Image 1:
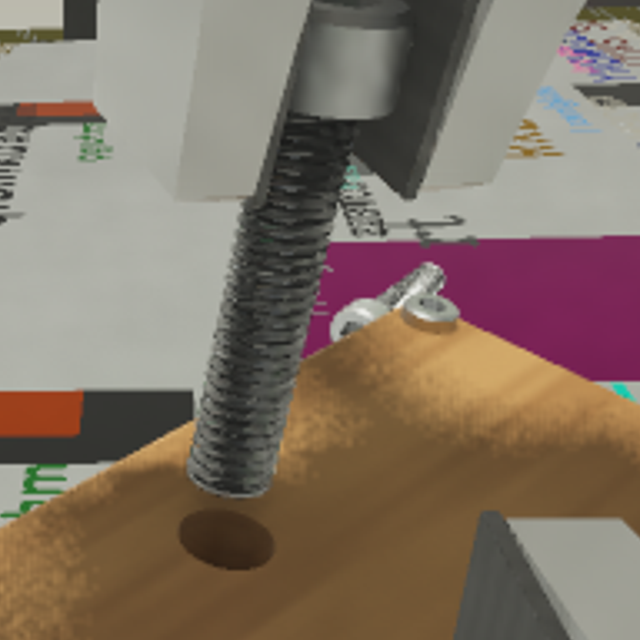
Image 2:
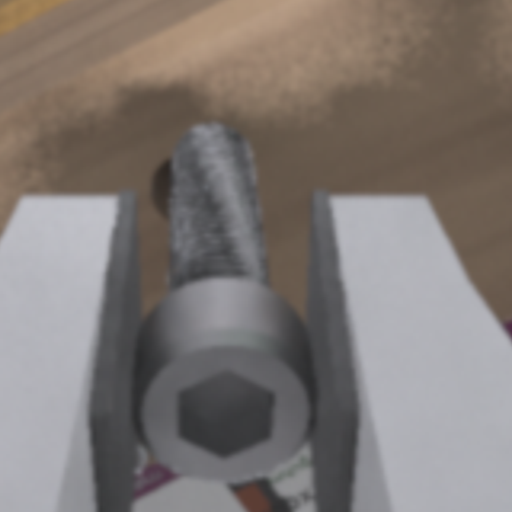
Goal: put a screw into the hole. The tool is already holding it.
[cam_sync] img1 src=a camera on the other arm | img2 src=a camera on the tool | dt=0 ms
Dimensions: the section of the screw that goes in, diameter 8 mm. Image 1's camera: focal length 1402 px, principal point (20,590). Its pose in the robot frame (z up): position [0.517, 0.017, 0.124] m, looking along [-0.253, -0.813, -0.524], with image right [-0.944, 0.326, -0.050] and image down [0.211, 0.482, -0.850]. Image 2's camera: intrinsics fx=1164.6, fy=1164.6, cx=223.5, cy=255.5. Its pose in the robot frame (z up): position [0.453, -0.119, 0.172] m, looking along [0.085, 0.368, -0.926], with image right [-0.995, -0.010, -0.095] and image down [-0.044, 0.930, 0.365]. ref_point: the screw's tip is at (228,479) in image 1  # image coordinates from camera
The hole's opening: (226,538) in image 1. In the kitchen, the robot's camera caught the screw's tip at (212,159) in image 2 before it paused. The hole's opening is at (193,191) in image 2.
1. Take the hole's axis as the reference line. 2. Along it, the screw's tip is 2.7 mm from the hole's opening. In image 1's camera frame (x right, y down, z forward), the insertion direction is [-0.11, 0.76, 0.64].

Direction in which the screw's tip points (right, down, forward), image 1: [-0.11, 0.81, 0.58]
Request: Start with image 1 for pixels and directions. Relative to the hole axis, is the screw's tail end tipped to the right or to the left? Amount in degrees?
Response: 2° left
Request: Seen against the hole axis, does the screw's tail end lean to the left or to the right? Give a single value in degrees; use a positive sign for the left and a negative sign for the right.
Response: +2
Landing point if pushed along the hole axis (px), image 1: (221,502)
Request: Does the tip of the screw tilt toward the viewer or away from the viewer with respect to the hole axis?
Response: Toward
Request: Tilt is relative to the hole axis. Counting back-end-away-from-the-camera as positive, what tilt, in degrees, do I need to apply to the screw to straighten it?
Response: -5 degrees
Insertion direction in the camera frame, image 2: [-0.01, -0.54, 0.84]
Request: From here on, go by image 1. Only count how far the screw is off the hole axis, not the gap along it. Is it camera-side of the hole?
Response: No.
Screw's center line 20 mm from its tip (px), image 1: (273,273)
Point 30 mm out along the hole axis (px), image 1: (307,231)
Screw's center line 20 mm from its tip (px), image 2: (217,256)
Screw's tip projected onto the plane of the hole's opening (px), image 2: (212,146)
